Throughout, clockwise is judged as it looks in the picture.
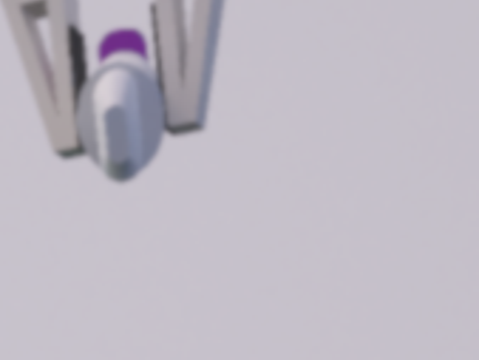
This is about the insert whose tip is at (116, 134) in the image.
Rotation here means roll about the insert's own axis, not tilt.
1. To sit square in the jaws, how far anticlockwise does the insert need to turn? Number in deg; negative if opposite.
7
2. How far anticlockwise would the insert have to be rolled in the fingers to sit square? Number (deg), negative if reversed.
7
